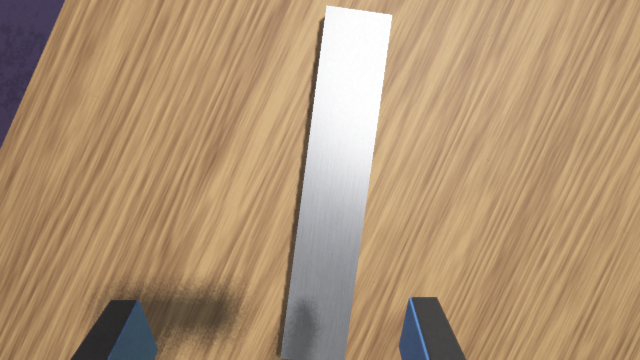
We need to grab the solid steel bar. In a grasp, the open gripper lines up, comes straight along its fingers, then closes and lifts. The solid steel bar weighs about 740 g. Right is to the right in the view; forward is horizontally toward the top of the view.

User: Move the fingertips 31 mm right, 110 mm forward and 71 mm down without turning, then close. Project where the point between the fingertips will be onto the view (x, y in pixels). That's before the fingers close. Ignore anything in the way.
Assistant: [354, 34]

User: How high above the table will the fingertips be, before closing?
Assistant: 42 mm

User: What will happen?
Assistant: The fingers miss it, and close on air.
